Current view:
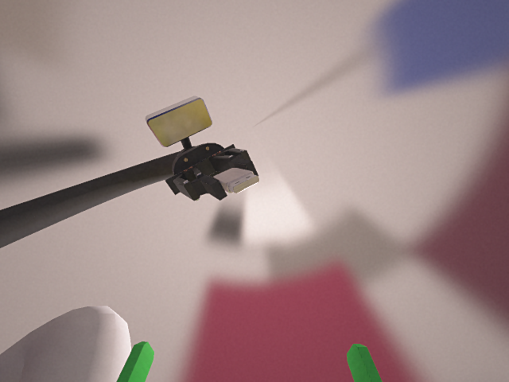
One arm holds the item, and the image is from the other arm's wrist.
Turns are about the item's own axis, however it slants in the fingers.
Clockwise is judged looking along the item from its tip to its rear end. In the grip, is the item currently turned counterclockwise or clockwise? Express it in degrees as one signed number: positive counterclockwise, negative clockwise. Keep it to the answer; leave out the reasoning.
-6
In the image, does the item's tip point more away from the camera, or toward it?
toward
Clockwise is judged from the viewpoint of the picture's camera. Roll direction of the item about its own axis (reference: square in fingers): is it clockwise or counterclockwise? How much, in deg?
clockwise, 6 degrees
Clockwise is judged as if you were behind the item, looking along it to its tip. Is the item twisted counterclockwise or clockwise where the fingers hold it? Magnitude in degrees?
counterclockwise, 6 degrees
